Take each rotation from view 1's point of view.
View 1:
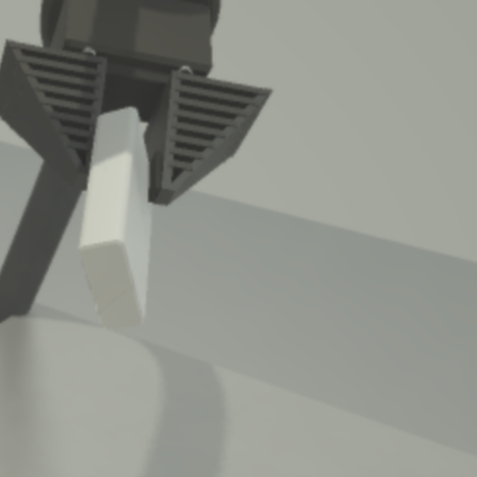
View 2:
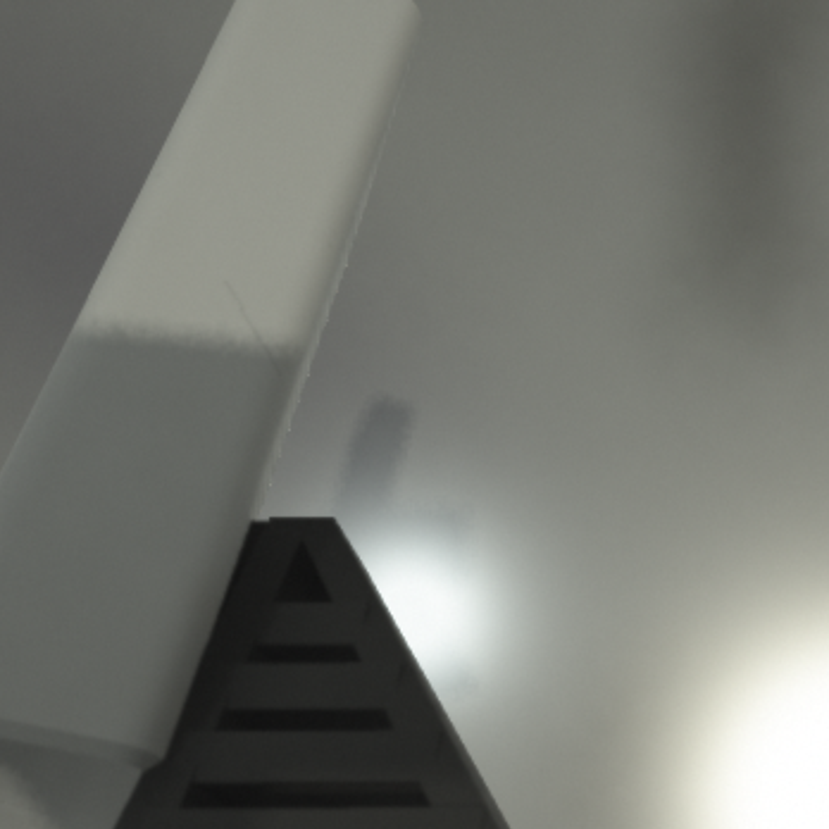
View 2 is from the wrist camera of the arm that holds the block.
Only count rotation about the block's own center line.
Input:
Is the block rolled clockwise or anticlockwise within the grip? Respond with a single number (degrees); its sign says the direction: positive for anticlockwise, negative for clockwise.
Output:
31.4
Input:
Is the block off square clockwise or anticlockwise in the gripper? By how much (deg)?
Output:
31.4° anticlockwise
